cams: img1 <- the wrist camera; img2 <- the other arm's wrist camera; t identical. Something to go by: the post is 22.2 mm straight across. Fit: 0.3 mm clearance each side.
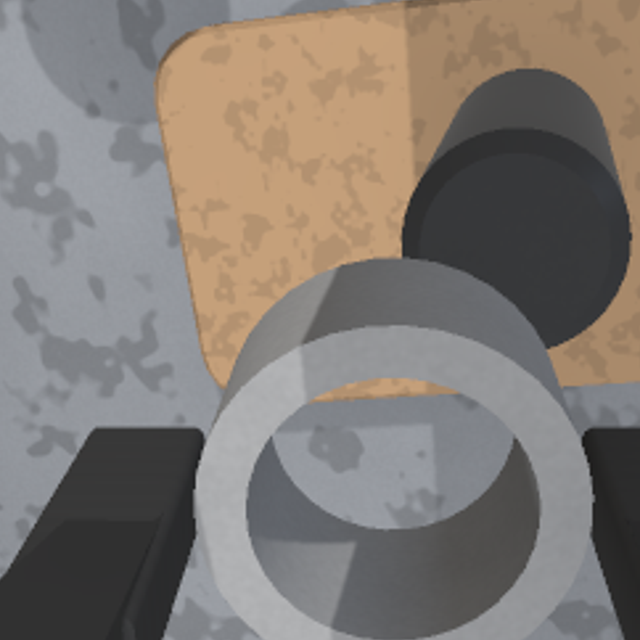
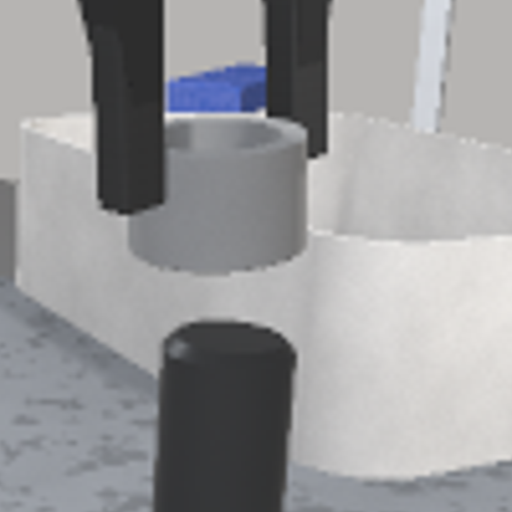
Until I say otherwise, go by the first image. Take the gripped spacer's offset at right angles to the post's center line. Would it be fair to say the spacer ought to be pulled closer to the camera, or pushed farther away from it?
pulled

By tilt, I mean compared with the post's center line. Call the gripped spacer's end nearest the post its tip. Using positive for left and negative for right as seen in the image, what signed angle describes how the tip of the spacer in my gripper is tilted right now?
7°

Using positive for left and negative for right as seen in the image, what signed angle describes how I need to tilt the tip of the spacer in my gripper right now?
-7°
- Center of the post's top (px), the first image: (514, 250)
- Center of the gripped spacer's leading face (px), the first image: (392, 420)
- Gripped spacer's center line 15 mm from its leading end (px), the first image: (392, 491)
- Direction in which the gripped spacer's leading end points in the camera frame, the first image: [0.02, -0.42, 0.91]
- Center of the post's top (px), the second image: (229, 336)
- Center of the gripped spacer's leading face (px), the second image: (217, 244)
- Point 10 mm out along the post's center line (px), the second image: (234, 277)
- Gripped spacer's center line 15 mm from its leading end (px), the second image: (215, 160)
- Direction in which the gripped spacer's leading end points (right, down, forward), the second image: [0.05, 0.95, 0.31]
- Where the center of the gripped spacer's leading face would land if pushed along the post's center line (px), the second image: (213, 307)
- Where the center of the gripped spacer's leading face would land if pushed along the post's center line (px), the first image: (406, 378)
